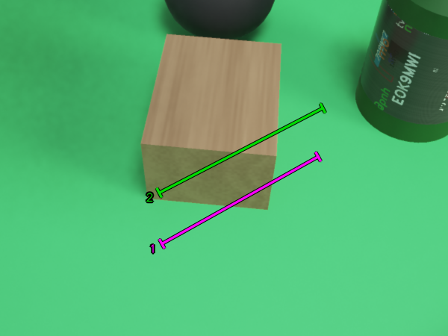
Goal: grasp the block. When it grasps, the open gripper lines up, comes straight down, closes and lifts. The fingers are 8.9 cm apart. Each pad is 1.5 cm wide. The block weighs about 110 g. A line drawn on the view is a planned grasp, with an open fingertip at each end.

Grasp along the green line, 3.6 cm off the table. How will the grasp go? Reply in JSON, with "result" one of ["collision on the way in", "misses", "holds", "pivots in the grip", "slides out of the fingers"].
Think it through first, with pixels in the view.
Open fingertips: [159, 192] and [322, 108]
Way in: clear.
The fingers overlap it by 0.6 cm from their tips.
They meet a corner or a slope.
That's too steep for friction to hold.
Answer: {"result": "slides out of the fingers"}
